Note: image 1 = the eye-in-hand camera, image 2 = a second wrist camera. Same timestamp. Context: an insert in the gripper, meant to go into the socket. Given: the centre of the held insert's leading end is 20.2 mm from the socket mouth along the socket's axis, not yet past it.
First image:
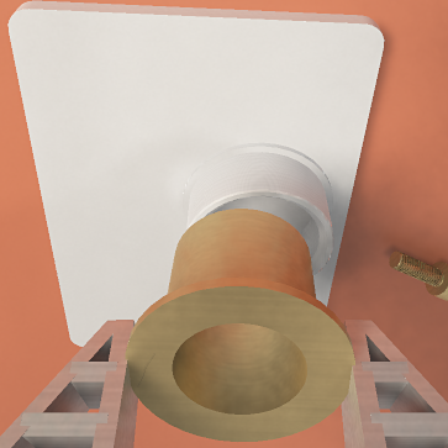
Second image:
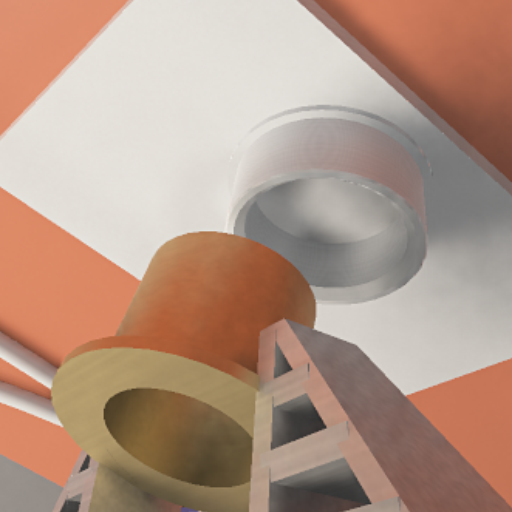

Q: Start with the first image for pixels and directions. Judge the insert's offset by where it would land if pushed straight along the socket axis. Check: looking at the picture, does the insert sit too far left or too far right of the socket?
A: Too far left
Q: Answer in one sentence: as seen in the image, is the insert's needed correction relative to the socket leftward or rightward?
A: Its needed correction is rightward.
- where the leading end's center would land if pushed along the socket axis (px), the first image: (241, 202)
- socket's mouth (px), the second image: (323, 244)
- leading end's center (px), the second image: (230, 294)
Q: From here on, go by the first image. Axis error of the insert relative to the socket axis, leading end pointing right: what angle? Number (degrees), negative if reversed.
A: +1.4
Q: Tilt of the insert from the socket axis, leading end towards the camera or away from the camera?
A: away
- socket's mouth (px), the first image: (259, 246)
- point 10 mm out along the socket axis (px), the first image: (261, 275)
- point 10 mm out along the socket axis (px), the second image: (320, 283)
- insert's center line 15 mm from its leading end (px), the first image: (241, 315)
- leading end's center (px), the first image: (242, 263)
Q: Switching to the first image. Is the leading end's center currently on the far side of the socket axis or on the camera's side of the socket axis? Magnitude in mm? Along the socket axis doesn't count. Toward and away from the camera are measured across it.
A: 17 mm to the camera's side
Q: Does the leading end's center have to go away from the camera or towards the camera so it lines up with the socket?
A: away
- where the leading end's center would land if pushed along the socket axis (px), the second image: (246, 212)
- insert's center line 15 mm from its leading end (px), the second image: (206, 366)
